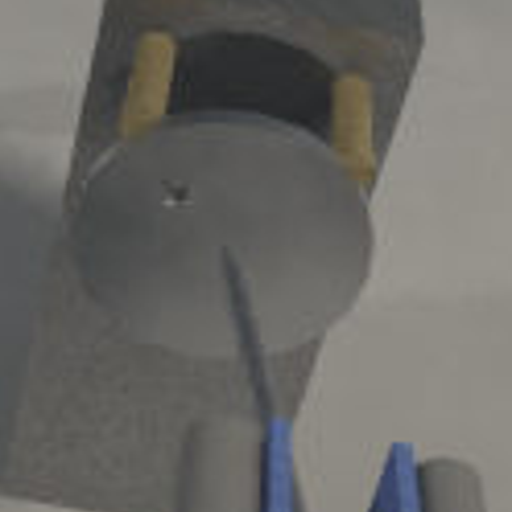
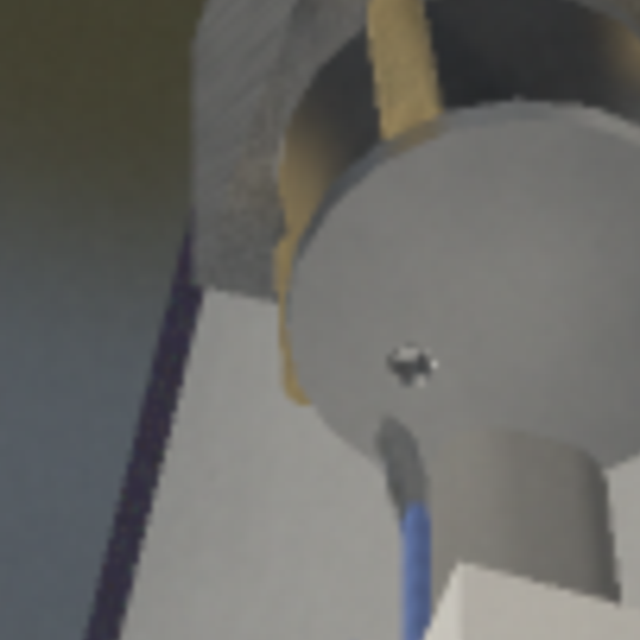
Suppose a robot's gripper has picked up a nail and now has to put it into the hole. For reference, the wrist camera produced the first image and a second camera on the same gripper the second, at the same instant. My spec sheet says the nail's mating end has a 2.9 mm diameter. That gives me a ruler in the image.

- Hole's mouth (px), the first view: [176, 192]
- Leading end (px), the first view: [224, 246]
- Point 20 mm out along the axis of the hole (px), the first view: [159, 304]
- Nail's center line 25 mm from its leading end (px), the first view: [267, 418]
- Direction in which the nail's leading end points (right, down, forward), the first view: [-0.20, -0.53, 0.82]
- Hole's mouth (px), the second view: [409, 366]
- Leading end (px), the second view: [386, 415]
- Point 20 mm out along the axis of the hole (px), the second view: [432, 539]
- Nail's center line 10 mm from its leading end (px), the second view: [406, 481]
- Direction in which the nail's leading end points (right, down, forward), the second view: [-0.15, -0.23, 0.96]
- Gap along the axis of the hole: 14.3 mm
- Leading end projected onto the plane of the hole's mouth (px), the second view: [372, 298]
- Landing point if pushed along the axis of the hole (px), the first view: [231, 169]
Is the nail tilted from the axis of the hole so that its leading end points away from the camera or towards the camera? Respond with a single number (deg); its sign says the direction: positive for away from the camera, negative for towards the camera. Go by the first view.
-1
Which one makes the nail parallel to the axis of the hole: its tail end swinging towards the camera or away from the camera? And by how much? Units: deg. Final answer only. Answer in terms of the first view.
Towards, 1°
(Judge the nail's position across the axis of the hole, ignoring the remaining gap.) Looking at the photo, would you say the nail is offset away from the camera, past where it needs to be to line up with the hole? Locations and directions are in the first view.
No
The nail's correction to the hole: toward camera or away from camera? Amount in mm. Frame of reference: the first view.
Away from camera, 4.4 mm.
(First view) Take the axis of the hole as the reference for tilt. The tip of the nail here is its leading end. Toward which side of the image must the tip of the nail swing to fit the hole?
Right
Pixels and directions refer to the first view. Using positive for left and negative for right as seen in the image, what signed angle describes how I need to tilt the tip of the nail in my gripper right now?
-13°
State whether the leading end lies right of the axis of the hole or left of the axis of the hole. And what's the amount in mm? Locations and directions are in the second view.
Left, 2.3 mm
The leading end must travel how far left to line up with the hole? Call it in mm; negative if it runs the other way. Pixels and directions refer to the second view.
-2.3
